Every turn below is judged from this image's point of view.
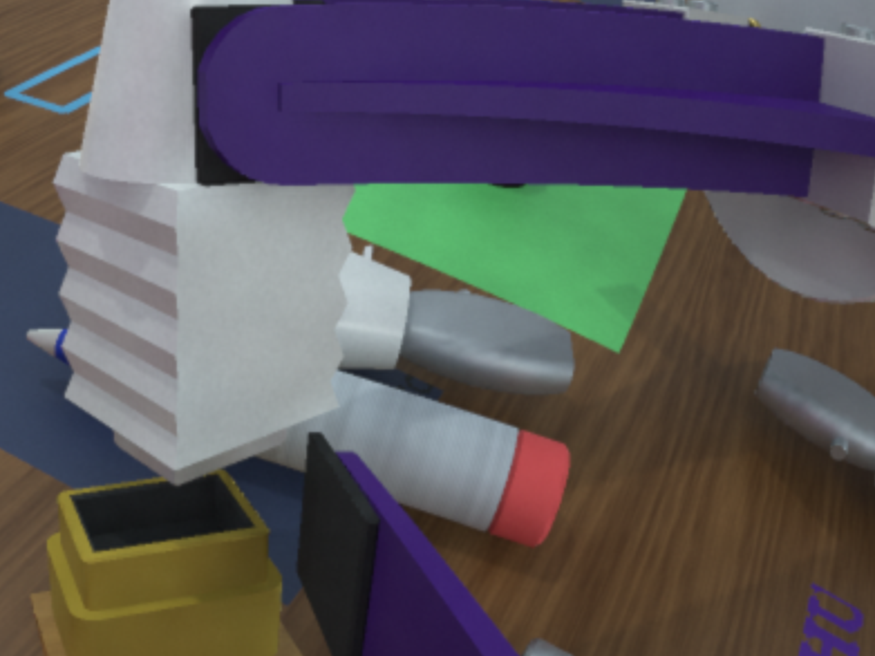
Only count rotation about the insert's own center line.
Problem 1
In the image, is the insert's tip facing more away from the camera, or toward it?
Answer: Away

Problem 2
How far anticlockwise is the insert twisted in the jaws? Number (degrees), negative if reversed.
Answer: +18.6
